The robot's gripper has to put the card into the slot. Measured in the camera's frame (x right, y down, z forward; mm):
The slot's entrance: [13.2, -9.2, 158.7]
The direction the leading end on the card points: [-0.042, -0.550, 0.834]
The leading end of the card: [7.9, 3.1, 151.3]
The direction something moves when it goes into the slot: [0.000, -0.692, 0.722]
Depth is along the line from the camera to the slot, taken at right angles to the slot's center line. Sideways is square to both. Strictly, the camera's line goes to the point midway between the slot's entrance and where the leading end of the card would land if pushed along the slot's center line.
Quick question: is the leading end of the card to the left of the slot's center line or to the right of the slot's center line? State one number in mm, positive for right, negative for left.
-5.6
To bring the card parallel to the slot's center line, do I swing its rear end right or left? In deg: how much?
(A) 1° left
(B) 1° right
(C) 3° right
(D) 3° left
D
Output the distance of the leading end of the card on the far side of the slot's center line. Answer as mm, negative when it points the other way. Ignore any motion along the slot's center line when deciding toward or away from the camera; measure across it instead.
3.2
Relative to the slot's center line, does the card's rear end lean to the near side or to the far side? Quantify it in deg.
near side, 10°
